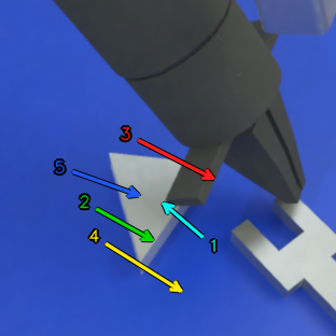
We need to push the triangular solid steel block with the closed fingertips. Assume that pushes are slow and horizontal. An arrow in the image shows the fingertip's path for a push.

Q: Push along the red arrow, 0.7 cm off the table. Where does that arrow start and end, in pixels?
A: From [139, 140] to [212, 178]

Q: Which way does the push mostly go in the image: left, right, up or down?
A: right

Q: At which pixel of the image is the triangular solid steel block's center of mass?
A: [153, 198]

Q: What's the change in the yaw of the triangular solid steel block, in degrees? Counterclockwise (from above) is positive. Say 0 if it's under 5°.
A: -17
